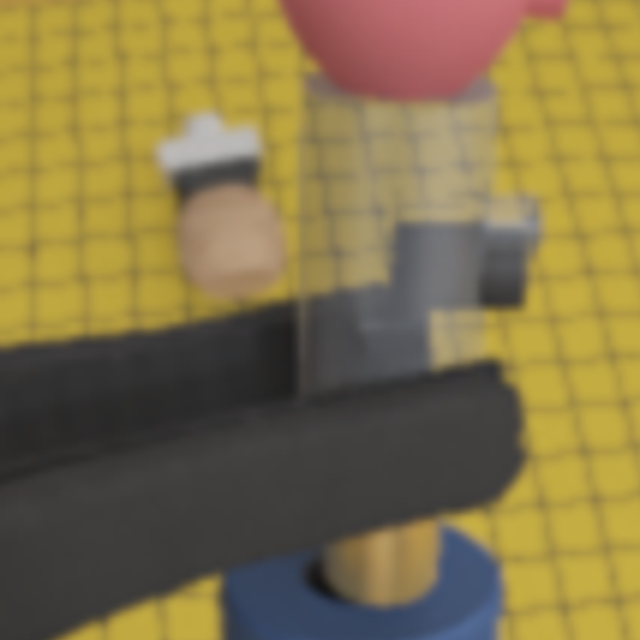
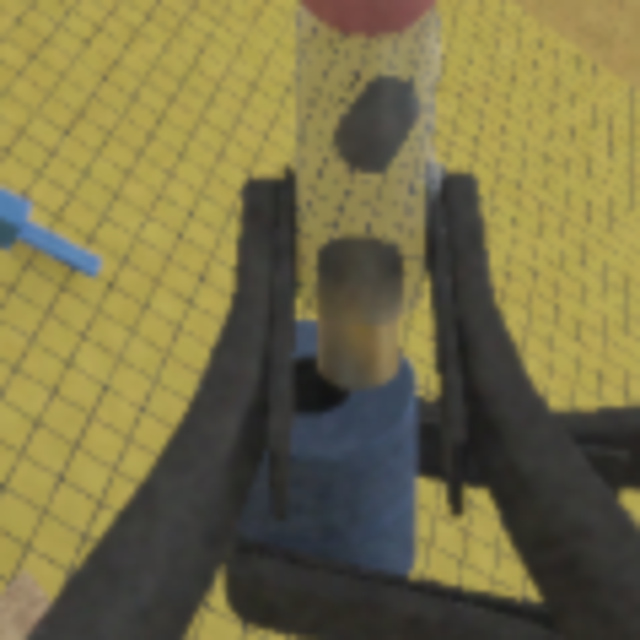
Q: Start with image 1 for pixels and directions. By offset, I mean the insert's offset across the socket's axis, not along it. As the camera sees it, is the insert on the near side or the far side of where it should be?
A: the near side
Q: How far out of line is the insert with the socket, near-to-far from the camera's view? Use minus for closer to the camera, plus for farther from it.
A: -4.5 mm
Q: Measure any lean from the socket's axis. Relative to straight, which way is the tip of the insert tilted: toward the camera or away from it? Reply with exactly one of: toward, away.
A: away
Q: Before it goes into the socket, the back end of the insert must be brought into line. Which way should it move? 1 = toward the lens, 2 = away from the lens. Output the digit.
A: 2
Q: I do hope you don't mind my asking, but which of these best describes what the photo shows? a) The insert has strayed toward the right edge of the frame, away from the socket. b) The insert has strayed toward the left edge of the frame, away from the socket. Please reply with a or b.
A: a
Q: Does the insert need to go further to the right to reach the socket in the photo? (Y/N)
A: N
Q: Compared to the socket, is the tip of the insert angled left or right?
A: Left.
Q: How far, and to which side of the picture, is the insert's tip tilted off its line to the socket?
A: 2.1° to the left
